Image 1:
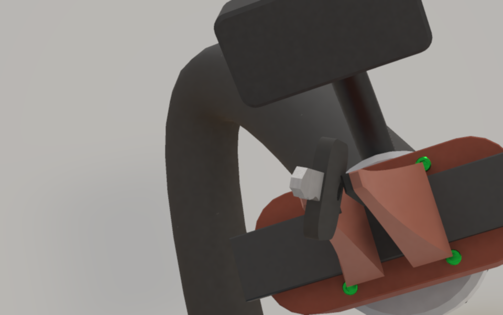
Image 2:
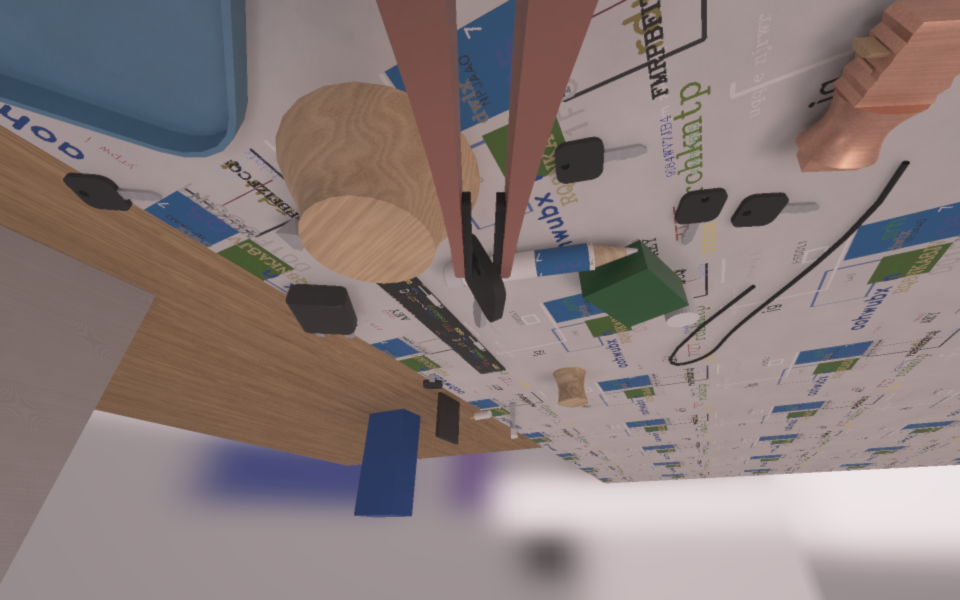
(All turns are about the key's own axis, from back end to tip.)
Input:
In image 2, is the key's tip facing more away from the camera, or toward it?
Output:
away

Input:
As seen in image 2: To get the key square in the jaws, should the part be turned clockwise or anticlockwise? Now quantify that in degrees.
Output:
clockwise, 27°

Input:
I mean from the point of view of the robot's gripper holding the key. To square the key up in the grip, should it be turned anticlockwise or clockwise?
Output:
clockwise

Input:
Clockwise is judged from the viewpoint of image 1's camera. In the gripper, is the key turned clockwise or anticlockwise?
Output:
clockwise
